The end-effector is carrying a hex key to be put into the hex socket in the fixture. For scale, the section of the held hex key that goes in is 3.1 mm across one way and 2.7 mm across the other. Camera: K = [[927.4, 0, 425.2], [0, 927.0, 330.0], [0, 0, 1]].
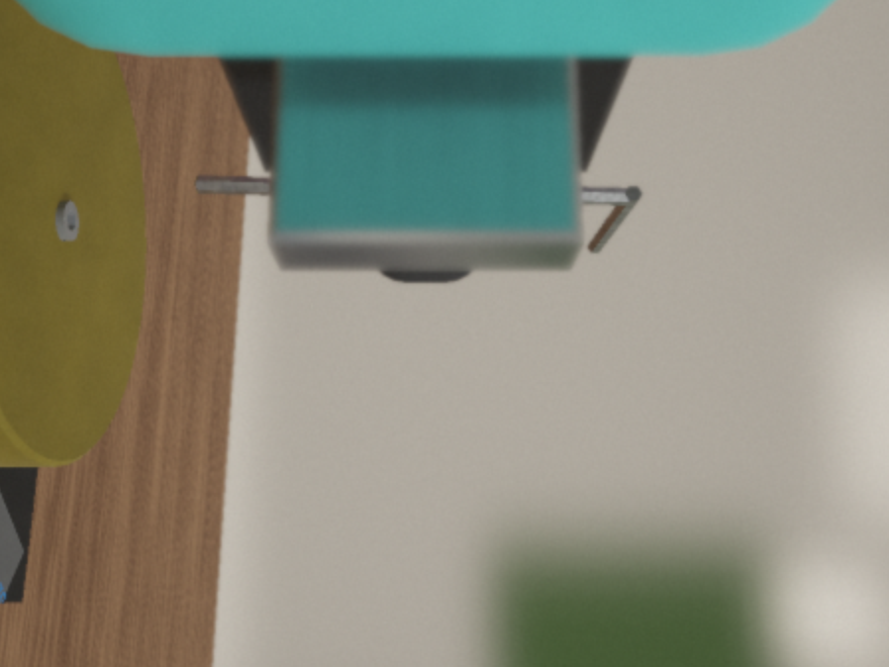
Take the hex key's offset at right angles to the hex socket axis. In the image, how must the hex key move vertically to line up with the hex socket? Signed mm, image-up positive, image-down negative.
-6.1 mm
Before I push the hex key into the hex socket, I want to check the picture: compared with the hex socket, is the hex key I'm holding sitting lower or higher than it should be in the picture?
higher
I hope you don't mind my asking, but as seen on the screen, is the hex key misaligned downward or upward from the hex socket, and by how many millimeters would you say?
Upward, 6.1 mm
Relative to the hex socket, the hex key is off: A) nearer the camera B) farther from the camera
A
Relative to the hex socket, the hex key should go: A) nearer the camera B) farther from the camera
B
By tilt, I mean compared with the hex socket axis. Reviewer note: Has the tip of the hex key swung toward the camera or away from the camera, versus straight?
The tip has swung 4° toward the camera.
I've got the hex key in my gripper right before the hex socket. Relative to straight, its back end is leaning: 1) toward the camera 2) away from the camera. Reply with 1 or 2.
2
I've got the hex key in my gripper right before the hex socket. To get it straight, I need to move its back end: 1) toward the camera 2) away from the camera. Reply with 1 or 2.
1
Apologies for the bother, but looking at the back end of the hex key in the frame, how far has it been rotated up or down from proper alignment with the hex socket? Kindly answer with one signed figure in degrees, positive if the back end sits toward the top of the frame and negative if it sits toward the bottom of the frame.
-2°
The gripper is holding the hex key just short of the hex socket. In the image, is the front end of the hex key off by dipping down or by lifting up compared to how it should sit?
up
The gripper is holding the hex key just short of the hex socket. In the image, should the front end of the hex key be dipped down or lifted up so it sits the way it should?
down
